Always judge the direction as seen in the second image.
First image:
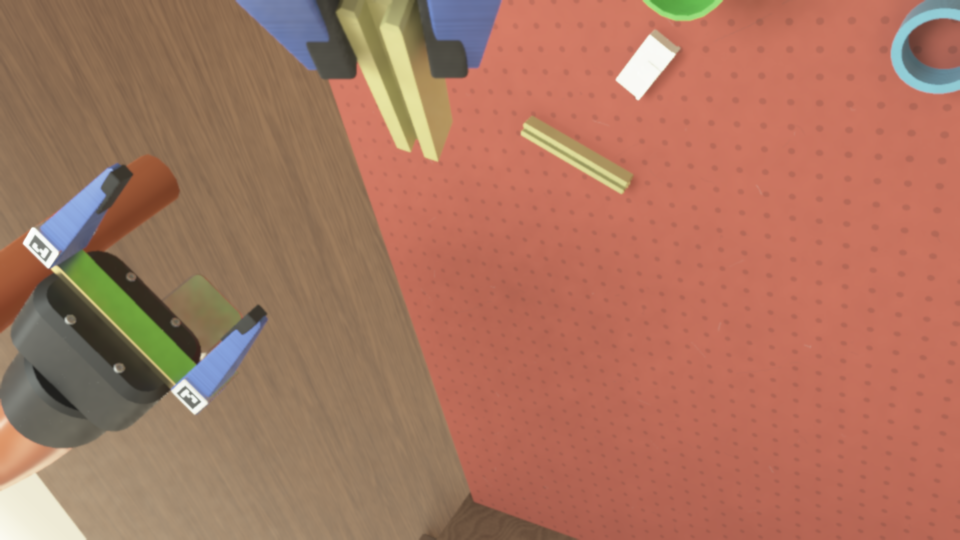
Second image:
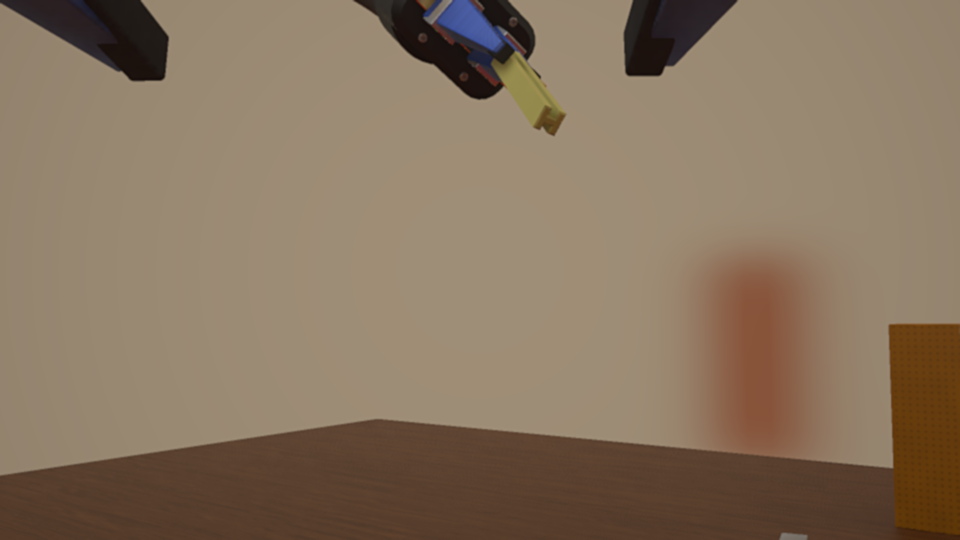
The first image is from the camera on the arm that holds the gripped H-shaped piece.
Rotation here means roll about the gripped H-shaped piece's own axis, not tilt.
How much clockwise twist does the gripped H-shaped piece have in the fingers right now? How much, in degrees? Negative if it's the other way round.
-19
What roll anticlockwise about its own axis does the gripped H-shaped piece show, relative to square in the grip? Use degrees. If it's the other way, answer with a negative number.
19
